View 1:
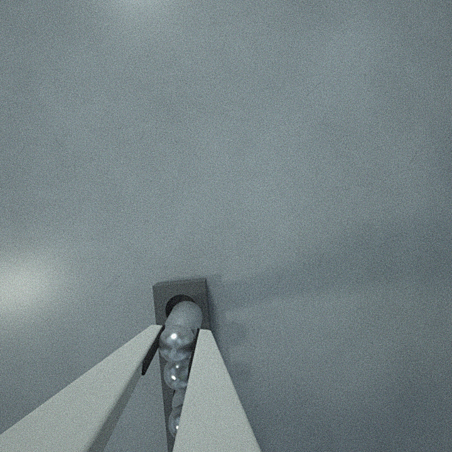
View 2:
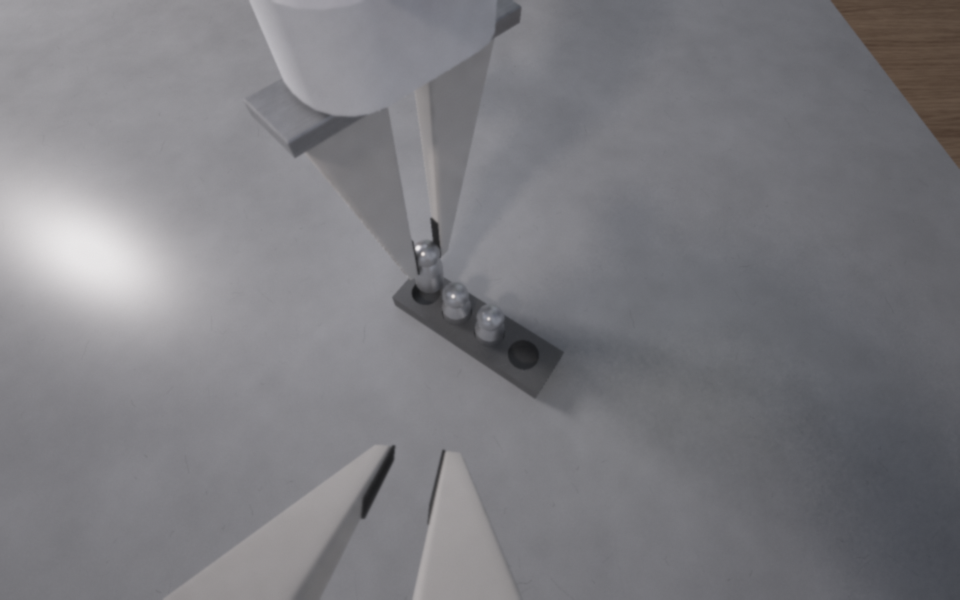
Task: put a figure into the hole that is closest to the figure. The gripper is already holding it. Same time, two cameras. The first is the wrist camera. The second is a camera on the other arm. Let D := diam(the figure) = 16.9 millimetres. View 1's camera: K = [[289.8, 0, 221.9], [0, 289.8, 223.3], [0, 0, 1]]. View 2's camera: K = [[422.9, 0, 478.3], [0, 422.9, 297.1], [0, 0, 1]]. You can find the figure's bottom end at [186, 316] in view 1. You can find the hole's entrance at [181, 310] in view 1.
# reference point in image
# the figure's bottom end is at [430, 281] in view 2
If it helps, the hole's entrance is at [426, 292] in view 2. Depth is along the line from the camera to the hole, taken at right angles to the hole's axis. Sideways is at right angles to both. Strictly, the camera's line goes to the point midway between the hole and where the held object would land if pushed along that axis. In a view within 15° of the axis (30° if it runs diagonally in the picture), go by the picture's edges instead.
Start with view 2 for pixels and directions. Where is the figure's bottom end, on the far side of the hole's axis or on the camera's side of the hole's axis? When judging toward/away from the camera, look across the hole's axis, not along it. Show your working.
View 2: leading end at [430, 281], hole at [426, 292]
View 1: leading end at [186, 316], hole at [181, 310]
Let g be the gap along the axis, d the offset away from view 2's camera, and s the offset to the right in view 2
s ≈ 3.7 mm
In view 2 it looks 6.0 mm out along the axis: 0.48 g + 0.88 d - 0.01 s = 6.0
In view 1 it looks 1.5 mm out along the axis: 0.3 g - 0.94 d + 0.15 s = 1.5
Solving: g = 9.1 mm, d = 1.9 mm
Answer: far side
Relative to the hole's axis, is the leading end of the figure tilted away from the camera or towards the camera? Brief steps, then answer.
If it were straight, the figure would be seen about 30° from end-on
It's seen about 28° from end-on
Its back end leans 30 - 28 = 2° towards the camera, so its leading end points away from the camera
Answer: away
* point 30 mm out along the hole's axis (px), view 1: [172, 328]
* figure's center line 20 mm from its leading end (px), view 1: [181, 331]
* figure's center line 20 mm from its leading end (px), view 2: [427, 264]
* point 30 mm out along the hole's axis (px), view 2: [420, 267]
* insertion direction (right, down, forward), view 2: [0.00, 0.45, 0.89]
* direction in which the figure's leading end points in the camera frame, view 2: [-0.03, 0.42, 0.90]
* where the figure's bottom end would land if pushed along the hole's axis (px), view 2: [431, 288]
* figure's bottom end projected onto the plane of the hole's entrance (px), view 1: [188, 311]
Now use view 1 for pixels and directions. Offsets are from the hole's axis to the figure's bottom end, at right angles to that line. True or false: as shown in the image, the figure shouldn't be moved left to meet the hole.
False
